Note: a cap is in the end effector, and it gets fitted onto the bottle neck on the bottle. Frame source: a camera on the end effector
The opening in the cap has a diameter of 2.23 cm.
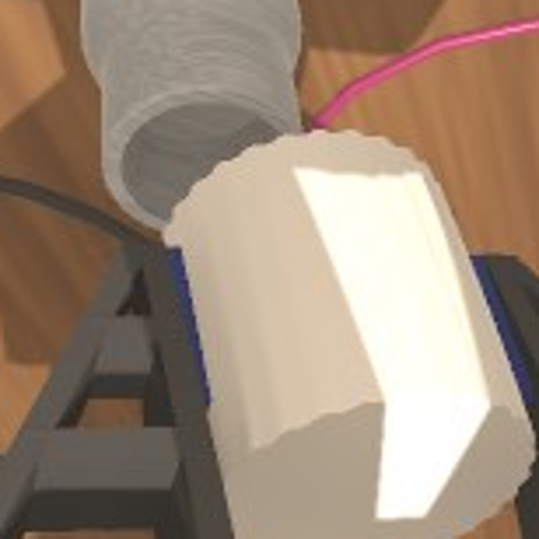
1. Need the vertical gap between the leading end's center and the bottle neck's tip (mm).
11 mm
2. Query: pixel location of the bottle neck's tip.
(205, 168)
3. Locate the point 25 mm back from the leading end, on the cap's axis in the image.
(368, 474)
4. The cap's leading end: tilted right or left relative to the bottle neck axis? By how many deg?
Left, 6.7 degrees
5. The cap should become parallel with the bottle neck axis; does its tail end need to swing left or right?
Left
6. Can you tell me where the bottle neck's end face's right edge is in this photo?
(303, 157)
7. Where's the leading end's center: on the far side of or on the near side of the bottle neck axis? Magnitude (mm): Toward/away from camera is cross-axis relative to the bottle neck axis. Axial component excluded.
0 mm
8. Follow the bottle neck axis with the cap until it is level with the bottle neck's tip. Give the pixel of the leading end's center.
(291, 156)
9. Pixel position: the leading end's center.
(304, 240)
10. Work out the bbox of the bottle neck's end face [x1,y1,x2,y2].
[106, 90, 302, 237]
